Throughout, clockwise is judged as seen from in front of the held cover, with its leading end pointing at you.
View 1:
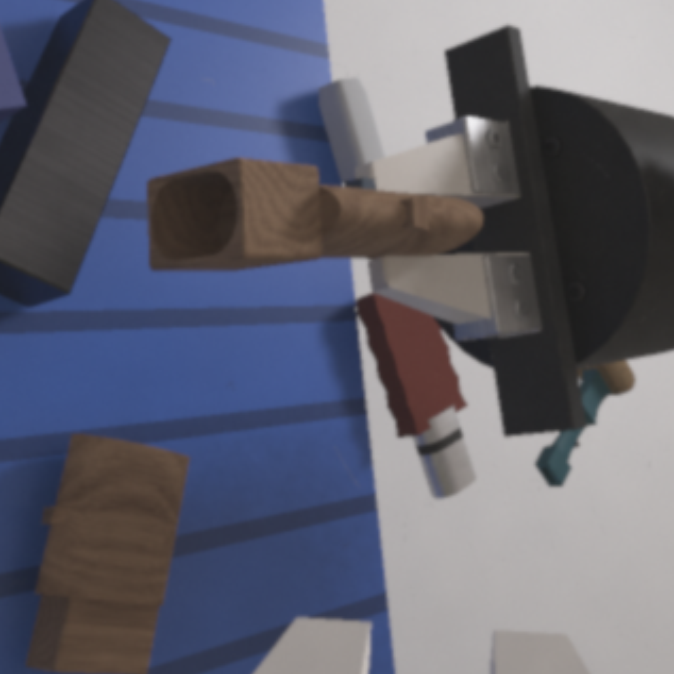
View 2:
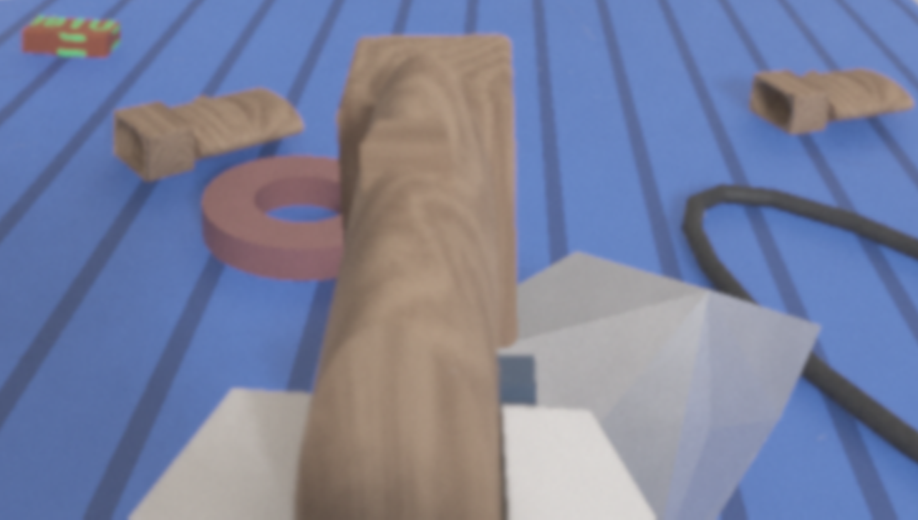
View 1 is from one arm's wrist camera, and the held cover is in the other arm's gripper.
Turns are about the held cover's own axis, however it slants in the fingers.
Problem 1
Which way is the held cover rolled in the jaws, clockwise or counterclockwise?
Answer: Clockwise

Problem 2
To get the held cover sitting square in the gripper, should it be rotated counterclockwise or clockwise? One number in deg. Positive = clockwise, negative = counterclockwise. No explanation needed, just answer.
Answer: -5

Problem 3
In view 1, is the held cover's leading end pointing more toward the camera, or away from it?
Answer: Toward
